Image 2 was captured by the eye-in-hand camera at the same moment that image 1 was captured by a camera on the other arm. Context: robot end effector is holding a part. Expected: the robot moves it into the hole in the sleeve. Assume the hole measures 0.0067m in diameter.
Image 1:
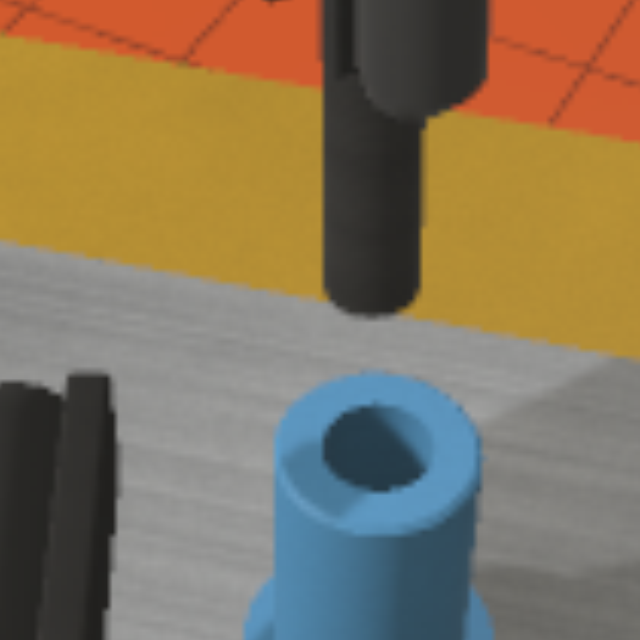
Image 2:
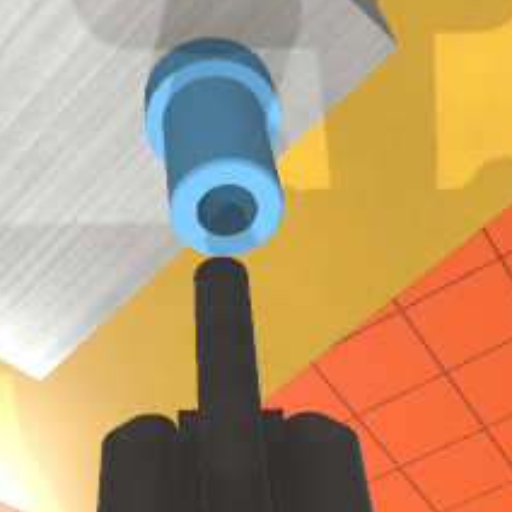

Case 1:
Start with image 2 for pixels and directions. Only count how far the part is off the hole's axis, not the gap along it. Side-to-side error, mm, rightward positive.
-2 mm
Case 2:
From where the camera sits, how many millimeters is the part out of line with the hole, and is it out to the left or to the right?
2 mm, to the left
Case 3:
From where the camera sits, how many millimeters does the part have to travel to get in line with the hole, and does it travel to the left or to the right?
2 mm, to the right
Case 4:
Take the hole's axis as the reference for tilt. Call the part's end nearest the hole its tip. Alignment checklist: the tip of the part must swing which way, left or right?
left
